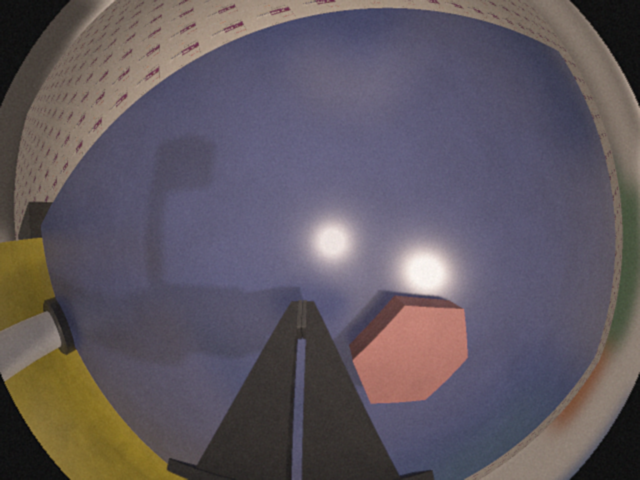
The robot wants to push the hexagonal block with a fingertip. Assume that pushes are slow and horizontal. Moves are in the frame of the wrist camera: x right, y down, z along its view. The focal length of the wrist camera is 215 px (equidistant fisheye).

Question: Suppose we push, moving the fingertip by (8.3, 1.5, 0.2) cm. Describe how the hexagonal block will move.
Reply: It slides, and turns clockwise by about 40° (seen from above).
